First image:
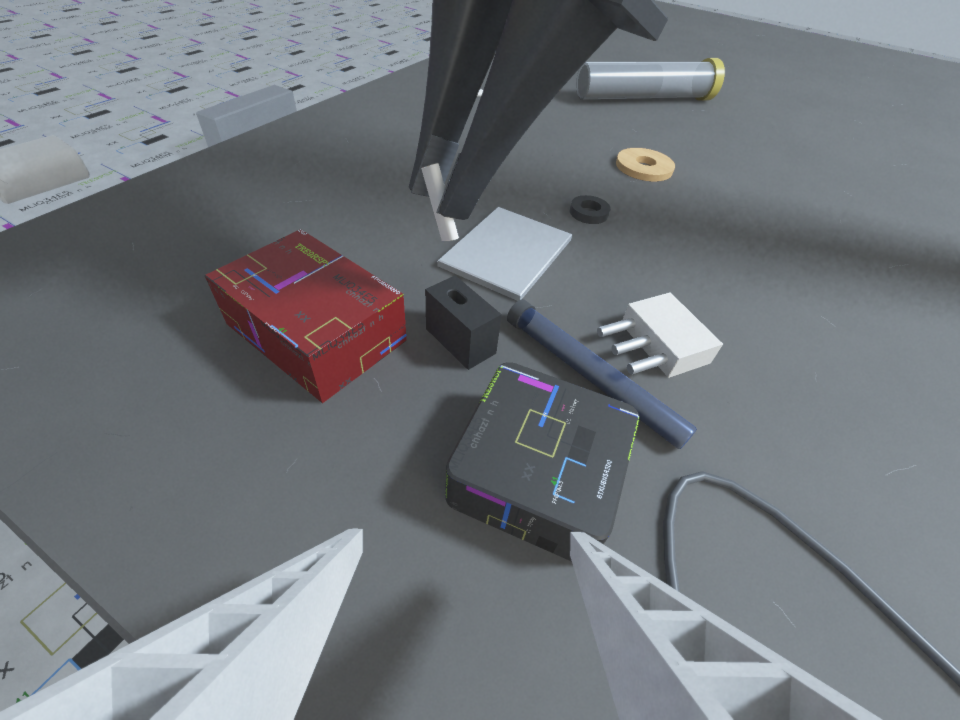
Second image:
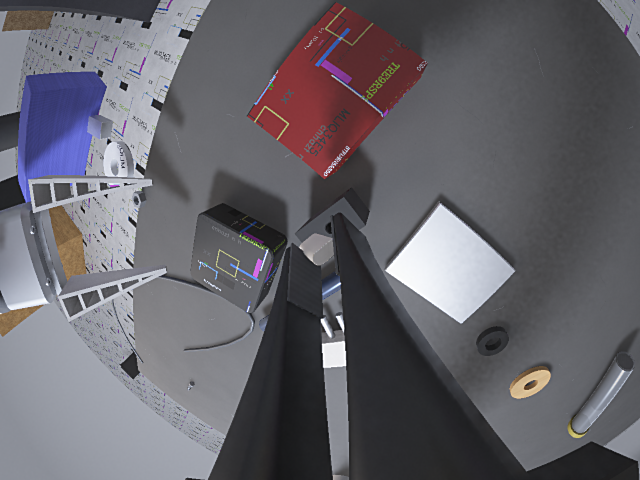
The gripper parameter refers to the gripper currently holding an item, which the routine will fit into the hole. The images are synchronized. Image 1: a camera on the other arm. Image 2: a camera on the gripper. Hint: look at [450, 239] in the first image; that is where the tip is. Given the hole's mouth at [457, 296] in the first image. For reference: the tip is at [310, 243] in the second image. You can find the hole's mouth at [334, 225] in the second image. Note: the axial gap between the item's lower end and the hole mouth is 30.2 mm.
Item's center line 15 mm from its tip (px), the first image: [438, 198]
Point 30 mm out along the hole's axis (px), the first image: [459, 236]
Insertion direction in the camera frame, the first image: [-0.07, 0.66, 0.75]
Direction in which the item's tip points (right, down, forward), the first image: [0.25, 0.90, 0.36]
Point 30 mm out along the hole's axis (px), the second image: [317, 252]
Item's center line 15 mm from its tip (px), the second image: [318, 247]
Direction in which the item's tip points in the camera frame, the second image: [-0.19, -0.11, 0.98]
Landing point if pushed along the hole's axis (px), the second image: [329, 217]
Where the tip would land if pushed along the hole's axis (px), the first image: [448, 300]
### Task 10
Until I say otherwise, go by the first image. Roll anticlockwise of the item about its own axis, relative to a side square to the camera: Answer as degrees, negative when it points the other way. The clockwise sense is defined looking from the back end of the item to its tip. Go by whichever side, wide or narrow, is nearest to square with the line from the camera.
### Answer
31
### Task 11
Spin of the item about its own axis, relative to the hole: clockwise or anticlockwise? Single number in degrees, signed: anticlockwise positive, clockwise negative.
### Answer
-1
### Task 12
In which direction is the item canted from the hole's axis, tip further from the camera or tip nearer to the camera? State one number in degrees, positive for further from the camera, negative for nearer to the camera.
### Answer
-27
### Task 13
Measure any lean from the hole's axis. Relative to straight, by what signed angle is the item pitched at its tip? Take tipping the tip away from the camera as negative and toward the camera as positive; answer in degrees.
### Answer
+27°
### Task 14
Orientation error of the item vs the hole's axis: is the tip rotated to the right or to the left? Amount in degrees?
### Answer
18 degrees right
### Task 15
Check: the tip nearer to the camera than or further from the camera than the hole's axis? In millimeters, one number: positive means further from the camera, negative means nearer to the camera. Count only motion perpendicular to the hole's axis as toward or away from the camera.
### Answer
-2.7
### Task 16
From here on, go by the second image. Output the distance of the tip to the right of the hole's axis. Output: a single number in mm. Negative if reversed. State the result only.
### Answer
-2.7
